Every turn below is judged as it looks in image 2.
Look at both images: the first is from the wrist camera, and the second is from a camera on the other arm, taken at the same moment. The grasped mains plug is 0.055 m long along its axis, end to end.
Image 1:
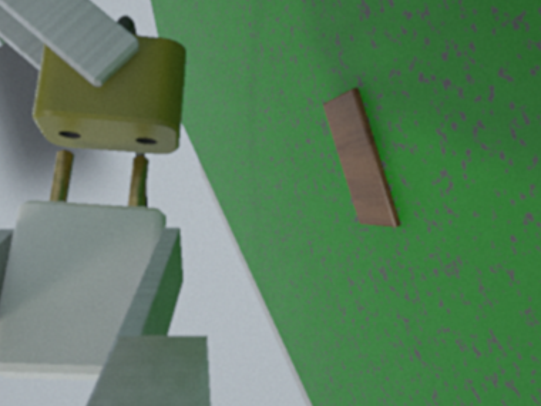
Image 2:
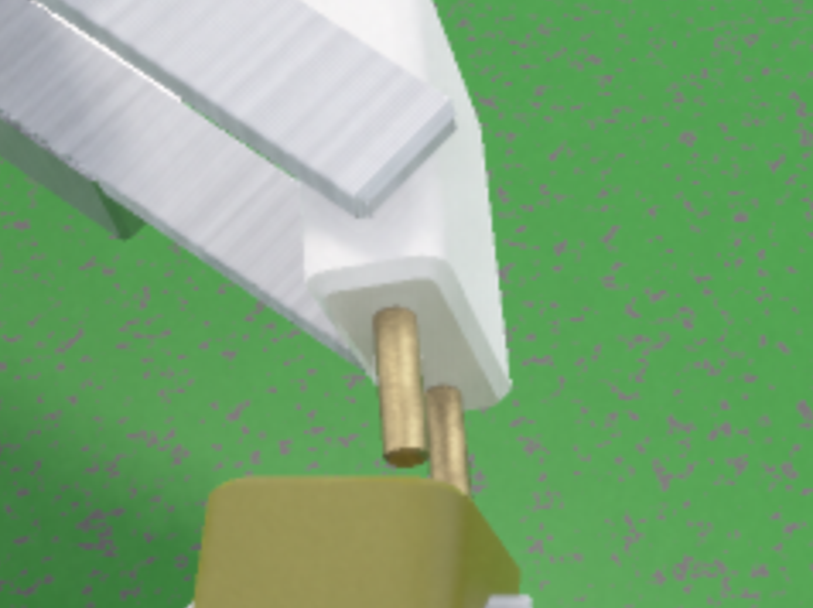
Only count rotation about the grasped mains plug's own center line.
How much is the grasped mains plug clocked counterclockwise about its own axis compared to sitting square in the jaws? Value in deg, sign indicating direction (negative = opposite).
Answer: 10
